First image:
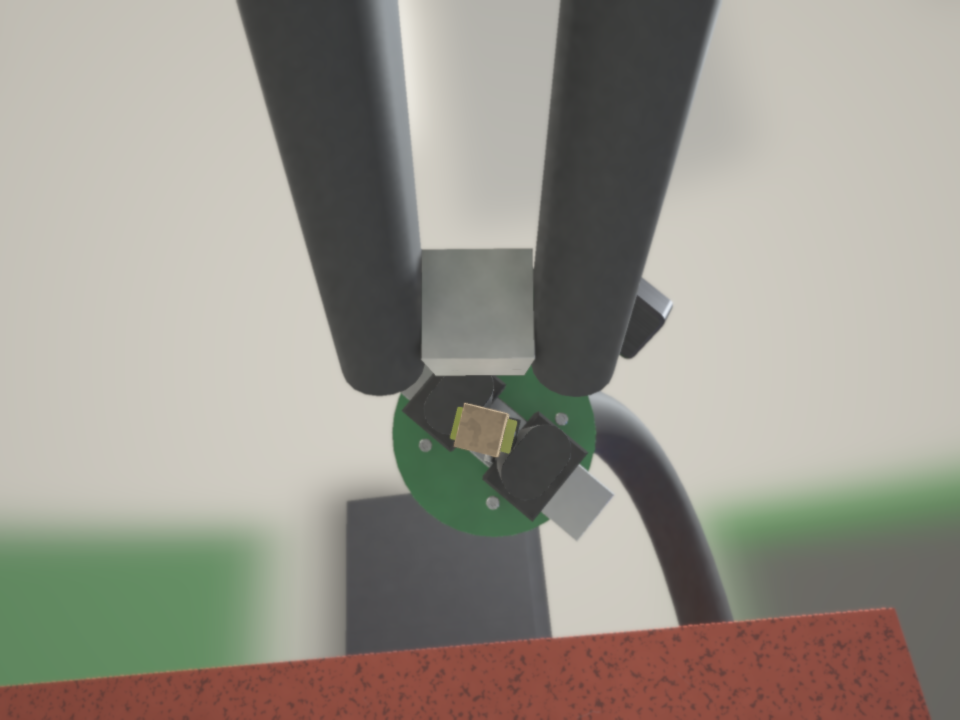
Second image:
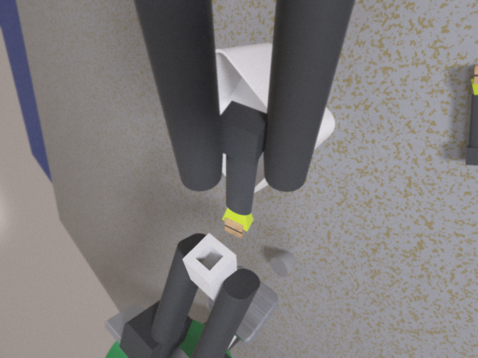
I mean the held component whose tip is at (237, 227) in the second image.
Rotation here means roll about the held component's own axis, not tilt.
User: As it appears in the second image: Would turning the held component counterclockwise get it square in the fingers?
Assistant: yes

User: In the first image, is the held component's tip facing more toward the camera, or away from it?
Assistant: toward

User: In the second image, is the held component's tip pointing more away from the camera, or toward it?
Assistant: away

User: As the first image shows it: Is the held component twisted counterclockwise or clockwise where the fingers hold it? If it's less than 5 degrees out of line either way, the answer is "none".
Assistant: counterclockwise

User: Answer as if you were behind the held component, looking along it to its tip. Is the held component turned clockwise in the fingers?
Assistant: yes
